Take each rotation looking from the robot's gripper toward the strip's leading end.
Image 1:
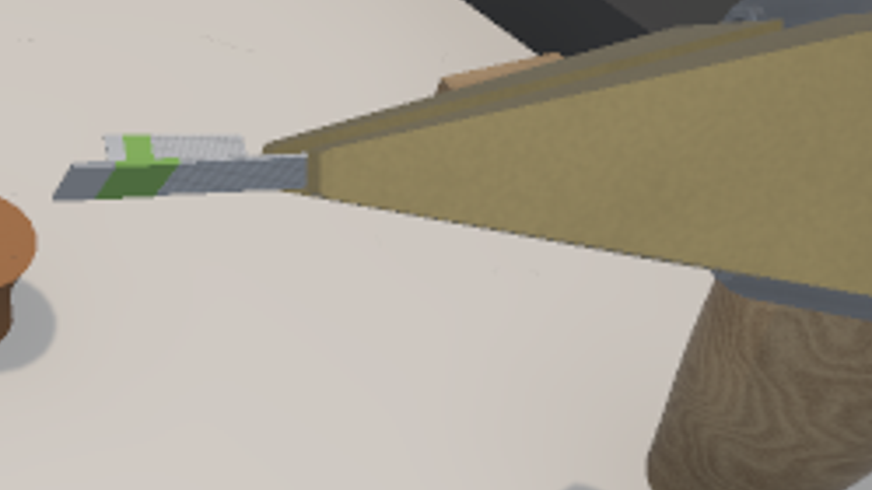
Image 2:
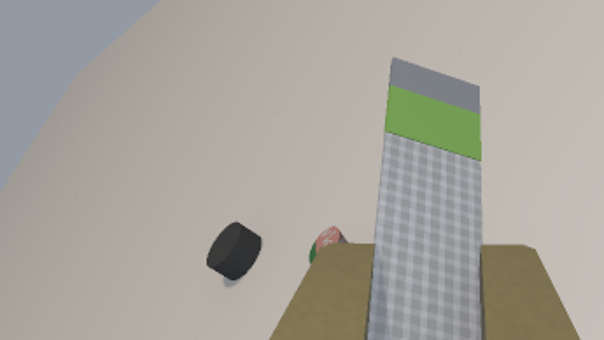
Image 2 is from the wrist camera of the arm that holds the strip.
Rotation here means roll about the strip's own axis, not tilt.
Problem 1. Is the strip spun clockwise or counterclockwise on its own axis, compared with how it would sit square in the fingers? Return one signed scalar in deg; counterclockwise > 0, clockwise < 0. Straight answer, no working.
-23
